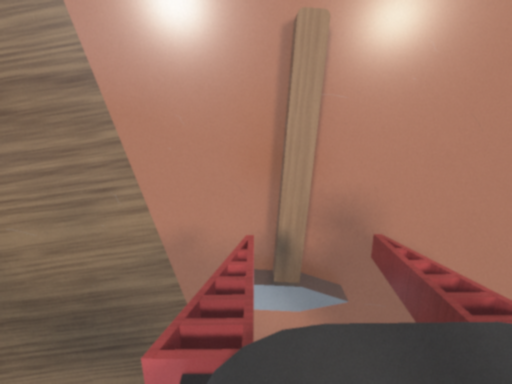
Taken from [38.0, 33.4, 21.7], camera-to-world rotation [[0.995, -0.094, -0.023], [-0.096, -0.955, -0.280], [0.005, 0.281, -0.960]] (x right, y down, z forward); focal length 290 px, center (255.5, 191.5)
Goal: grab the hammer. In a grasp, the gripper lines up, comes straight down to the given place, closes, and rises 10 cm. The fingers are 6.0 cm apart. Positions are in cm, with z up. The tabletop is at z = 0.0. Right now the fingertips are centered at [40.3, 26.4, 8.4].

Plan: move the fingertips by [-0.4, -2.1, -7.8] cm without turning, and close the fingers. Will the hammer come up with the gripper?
Yes.
